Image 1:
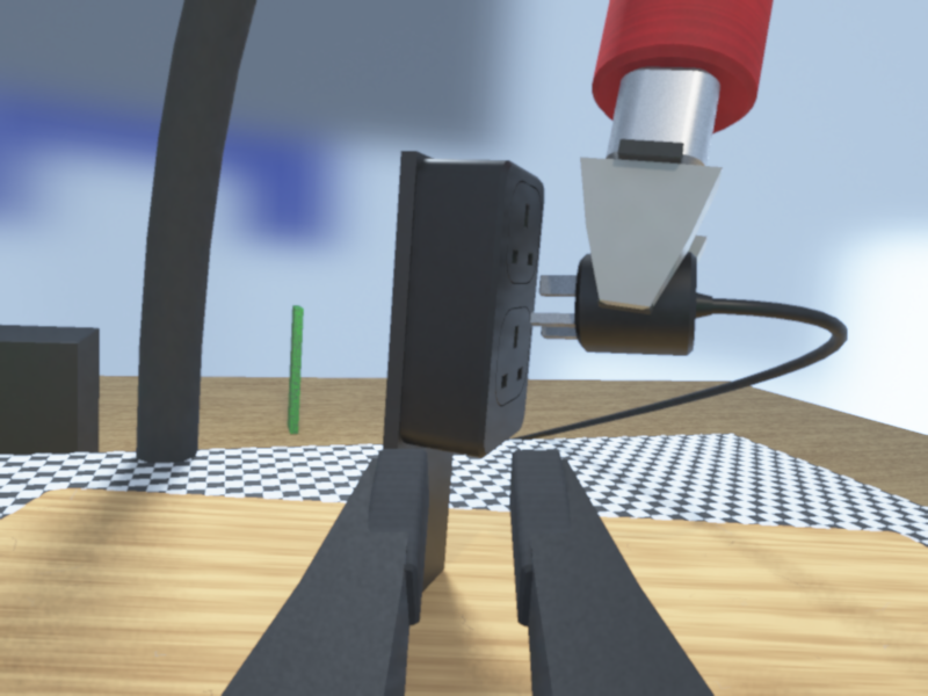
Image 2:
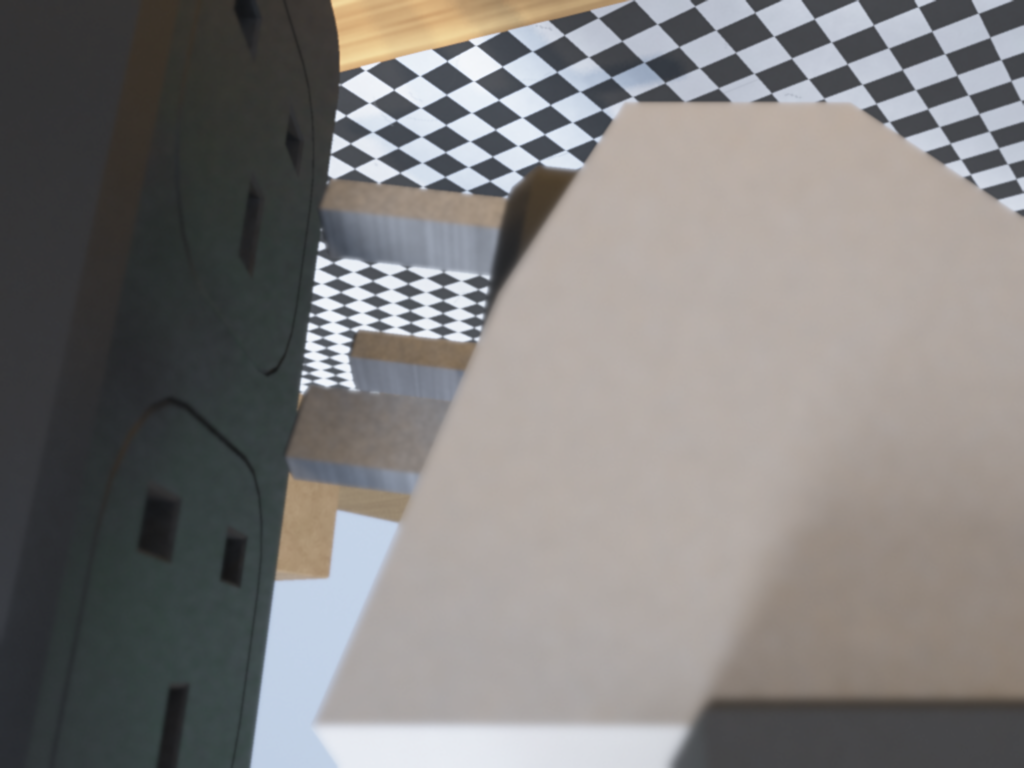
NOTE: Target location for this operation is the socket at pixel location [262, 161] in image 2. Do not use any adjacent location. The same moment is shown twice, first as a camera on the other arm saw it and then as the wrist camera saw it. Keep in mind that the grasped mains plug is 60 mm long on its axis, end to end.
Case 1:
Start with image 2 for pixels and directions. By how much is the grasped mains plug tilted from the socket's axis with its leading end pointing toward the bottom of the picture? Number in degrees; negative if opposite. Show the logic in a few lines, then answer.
Leading end at (317, 367)
10 mm back along its center line: (417, 379)
If it were straight, that would be at (419, 373)
The difference has a component of 5.6 px toward the bottom of the picture
At about 10.13 px/mm, that's 5.6 / 10.13 = 0.6 mm
Its back end leans asin(0.6 / 10) = 3° that way, so its leading end points toward the top of the picture
Answer: -3
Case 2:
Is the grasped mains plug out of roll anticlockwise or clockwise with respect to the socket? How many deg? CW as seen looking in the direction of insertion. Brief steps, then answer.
Across its leading end, its midline runs from (284, 467) to (345, 281)
Matched to the socket, that would run from (293, 481) to (340, 261)
So it's rolled about 18° clockwise
Answer: 18° clockwise
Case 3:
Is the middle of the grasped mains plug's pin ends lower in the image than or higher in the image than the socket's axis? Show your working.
Leading end at (317, 367), socket at (262, 161)
Gap along the axis ≈ 8.4 mm
Pushed straight in, it lands at (232, 362)
Its miss has a component of 202.4 px toward the bottom of the picture
Scale that way ≈ 9.93 px/mm
Offset = 202.4 / 9.93 = 20.4 mm
Answer: lower
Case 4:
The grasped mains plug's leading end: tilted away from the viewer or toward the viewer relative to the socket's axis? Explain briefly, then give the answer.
If it were straight, the grasped mains plug would be seen about 78° from end-on
It's seen about 74° from end-on
Its back end leans 78 - 74 = 4° toward the viewer, so its leading end points away from the viewer
Answer: away
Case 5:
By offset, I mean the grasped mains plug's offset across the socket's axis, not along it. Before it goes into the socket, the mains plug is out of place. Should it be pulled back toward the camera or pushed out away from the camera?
Pushed out
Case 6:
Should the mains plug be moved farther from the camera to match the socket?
Yes
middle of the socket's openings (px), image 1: (514, 355)
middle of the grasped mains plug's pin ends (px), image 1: (538, 303)
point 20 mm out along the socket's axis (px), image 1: (561, 361)
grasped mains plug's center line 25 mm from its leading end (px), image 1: (601, 304)
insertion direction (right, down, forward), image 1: [-0.93, -0.12, 0.35]
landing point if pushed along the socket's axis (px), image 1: (518, 301)
